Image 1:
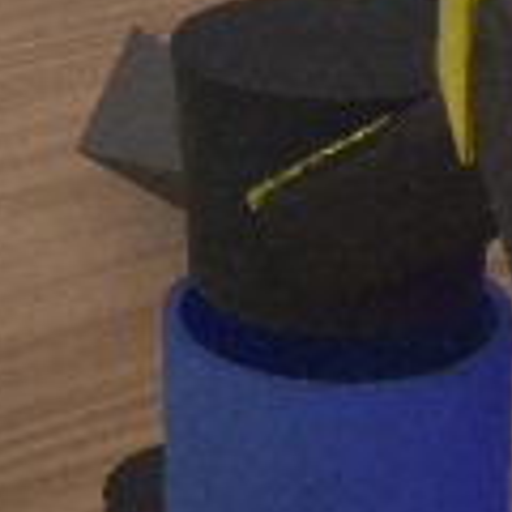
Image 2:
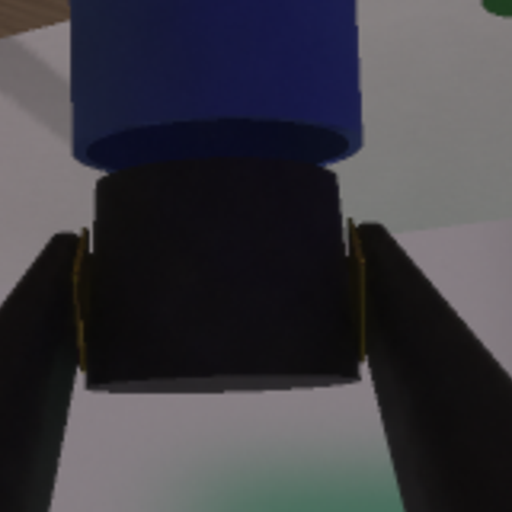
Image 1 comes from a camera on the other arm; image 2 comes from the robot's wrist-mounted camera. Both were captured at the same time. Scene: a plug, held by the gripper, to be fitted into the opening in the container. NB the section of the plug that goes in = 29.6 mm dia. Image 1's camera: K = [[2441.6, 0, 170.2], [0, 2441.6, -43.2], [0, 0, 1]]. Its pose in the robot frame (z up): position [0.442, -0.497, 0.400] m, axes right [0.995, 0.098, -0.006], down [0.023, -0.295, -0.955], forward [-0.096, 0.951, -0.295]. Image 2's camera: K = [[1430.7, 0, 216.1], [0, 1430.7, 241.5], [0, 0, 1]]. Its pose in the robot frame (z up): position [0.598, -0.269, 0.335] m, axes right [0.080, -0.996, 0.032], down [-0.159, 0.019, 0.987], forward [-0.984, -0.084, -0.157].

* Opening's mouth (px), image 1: (338, 309)
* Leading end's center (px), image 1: (335, 272)
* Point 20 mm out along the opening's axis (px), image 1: (341, 113)
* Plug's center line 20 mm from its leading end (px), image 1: (339, 74)
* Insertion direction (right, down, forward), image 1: [0.01, 0.96, 0.30]
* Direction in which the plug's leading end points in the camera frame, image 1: [0.01, 0.96, 0.29]
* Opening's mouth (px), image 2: (217, 151)
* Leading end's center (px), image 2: (216, 183)
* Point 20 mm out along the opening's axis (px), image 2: (223, 322)
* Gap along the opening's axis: 3.8 mm
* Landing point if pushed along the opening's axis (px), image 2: (215, 151)
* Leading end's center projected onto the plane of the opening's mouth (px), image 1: (335, 308)
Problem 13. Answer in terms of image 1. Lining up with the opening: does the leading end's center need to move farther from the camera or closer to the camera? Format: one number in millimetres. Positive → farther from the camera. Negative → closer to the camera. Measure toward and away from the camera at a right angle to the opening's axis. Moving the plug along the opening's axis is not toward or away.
-0.2
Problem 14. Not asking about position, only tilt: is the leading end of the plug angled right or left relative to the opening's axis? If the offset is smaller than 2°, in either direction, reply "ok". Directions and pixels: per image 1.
ok
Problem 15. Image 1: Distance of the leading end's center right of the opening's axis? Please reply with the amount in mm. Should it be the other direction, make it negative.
-0.3
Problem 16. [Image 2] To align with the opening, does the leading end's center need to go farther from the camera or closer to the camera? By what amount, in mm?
Closer, 0.3 mm
